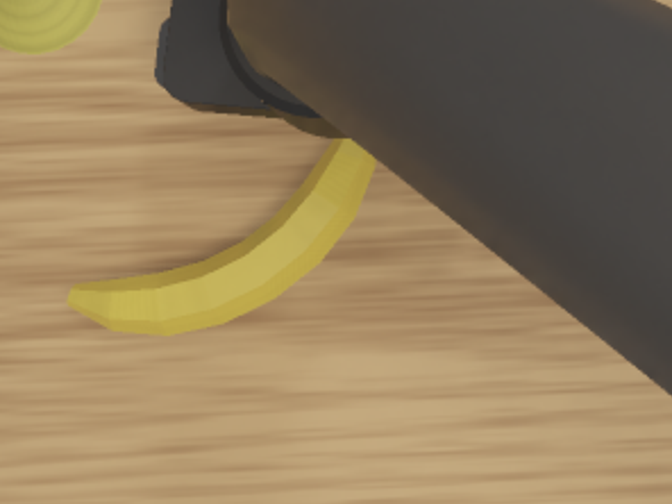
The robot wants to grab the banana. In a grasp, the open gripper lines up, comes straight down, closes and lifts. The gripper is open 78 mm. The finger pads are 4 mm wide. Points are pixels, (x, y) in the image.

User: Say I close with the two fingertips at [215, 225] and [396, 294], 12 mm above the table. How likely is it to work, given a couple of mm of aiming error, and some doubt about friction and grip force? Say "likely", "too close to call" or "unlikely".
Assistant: too close to call
